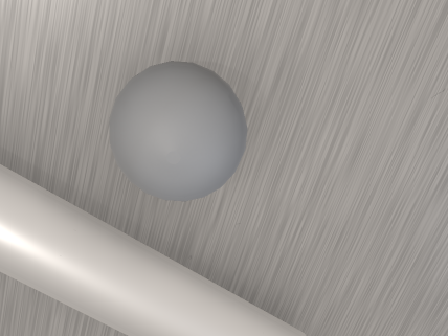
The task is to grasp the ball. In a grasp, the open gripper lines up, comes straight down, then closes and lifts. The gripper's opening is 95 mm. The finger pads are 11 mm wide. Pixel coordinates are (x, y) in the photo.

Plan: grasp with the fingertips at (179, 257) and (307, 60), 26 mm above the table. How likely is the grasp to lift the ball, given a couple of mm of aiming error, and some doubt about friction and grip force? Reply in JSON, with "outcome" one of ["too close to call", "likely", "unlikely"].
{"outcome": "unlikely"}
